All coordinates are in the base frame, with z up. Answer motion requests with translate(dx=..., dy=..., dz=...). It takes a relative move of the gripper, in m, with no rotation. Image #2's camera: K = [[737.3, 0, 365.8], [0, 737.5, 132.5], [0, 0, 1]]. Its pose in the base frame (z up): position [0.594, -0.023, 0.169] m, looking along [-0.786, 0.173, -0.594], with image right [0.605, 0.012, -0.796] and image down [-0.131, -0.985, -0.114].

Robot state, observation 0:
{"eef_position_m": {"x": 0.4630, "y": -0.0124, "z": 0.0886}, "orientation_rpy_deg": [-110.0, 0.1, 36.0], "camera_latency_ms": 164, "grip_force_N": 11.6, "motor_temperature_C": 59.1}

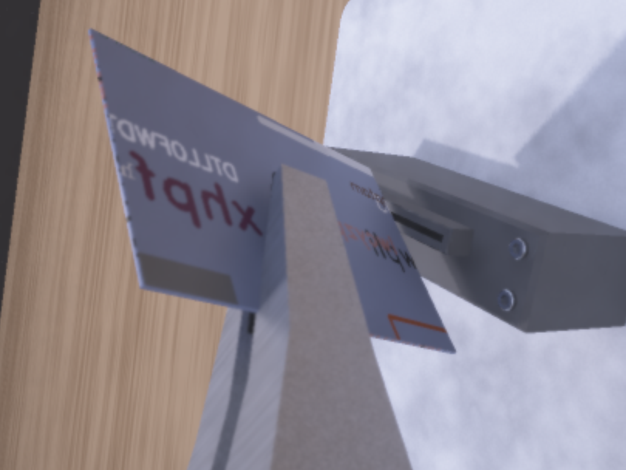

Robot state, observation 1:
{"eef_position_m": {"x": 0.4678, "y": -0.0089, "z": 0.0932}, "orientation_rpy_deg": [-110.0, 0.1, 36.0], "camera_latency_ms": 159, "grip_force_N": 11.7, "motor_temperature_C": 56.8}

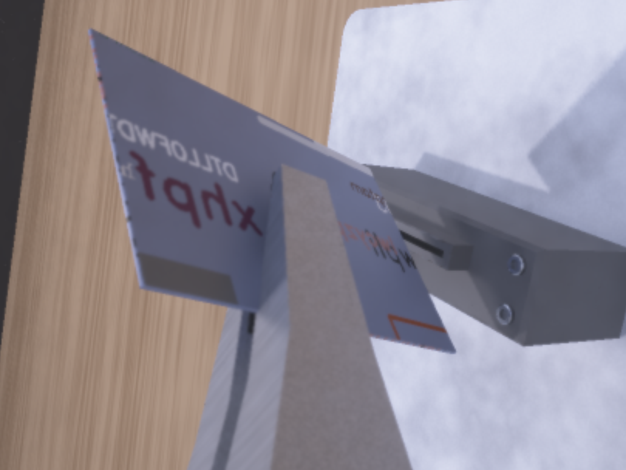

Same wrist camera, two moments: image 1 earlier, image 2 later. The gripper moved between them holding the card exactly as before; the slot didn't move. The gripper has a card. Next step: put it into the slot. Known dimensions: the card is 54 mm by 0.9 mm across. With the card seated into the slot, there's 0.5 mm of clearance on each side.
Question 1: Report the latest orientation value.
[-110.0, 0.1, 36.0]
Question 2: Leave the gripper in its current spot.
translate(dx=0.0000, dy=0.0000, dz=0.0000)
